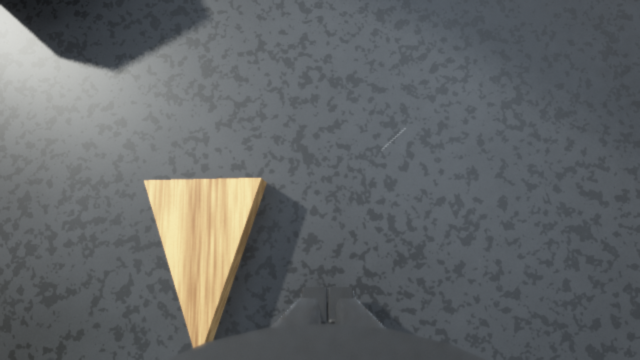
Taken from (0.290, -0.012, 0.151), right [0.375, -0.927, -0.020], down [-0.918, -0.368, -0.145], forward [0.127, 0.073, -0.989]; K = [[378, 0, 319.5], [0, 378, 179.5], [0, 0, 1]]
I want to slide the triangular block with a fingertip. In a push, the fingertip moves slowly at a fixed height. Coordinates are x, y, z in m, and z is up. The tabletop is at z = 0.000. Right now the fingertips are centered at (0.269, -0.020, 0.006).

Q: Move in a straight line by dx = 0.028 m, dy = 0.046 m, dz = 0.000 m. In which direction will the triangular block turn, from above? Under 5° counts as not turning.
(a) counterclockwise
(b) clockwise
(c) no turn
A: a

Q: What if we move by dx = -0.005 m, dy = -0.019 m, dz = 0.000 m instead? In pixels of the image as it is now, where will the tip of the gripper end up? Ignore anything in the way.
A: (371, 331)

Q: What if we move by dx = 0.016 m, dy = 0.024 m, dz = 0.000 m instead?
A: (284, 230)
